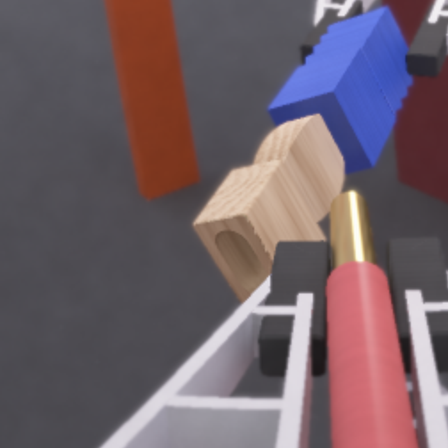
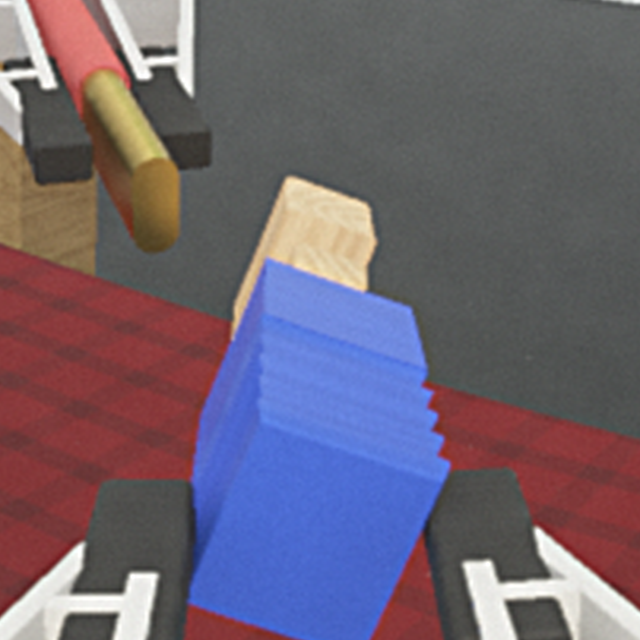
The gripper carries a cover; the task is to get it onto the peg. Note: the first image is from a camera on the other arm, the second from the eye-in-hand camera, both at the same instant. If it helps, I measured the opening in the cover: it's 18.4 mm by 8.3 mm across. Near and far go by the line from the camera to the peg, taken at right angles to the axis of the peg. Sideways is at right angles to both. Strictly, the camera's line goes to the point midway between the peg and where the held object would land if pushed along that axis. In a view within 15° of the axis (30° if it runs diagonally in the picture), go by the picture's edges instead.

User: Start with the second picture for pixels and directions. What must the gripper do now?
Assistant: Swing the cover's rear end 10 degrees to the right and 23 degrees away from the viewer, pivoting on its leading end. Twist it 23 degrees anticlockwise, as seen from its rear end. Shift the cover 15.4 mm to the left and 19.2 mm toward the viewer. Then guide it straight on.
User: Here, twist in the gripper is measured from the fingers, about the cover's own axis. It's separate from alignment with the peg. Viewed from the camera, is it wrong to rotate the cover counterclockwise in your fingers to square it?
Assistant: No
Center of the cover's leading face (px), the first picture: x=243, y=263
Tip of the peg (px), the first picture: x=349, y=231
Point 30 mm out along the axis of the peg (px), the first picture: x=344, y=182
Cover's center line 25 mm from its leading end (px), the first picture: x=283, y=198
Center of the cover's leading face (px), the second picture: x=301, y=257
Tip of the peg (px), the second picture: x=155, y=206
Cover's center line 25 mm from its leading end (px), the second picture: x=303, y=302
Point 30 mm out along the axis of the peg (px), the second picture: x=210, y=301
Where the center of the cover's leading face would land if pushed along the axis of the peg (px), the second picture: x=288, y=238
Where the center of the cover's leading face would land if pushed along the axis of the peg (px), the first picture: x=241, y=276
